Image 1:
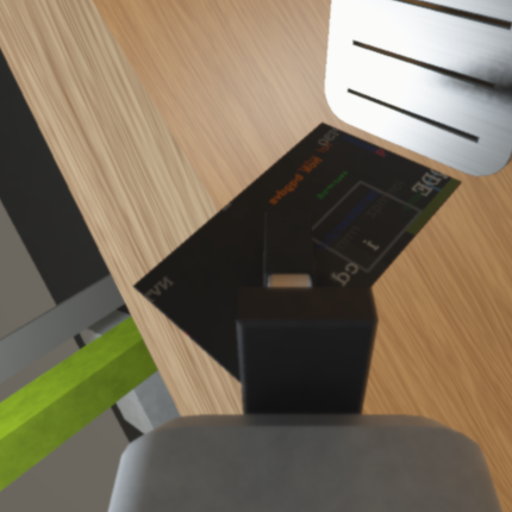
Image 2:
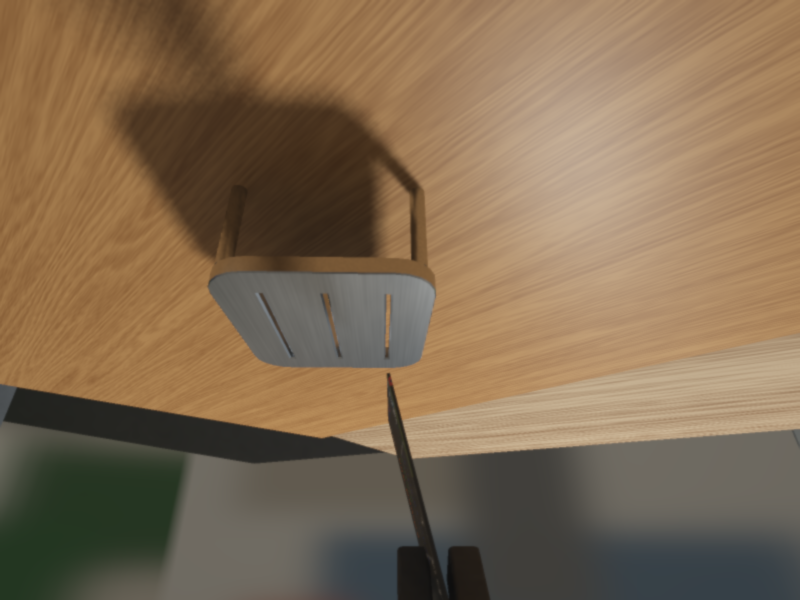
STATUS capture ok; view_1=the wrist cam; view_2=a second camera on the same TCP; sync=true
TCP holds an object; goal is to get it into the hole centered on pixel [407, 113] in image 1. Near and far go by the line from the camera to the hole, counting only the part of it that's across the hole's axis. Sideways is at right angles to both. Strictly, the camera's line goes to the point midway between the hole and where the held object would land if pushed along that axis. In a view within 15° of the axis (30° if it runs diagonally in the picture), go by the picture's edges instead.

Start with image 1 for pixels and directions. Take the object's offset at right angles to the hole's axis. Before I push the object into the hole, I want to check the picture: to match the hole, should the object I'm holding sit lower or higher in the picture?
higher

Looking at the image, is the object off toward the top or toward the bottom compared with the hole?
It's off toward the bottom of the image.

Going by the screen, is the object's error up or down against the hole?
The error is down on the screen.

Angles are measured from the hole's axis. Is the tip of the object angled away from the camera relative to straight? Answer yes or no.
no

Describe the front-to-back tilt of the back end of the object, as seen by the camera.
Leaning away from the camera

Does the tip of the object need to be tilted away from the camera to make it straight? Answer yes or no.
yes

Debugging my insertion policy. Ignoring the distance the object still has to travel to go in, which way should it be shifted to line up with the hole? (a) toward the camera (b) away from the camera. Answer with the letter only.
b

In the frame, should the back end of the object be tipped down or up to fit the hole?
up
